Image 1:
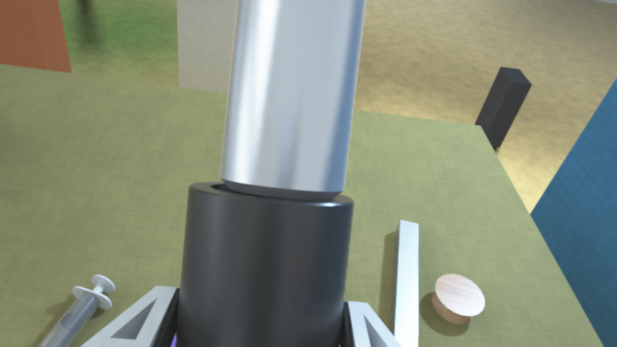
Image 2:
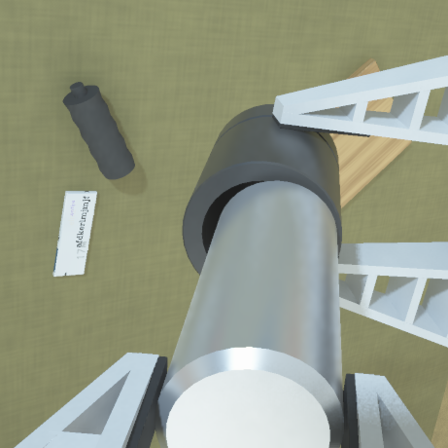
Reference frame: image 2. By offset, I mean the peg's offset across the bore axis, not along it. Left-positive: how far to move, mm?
3.3 mm

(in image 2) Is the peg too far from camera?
No
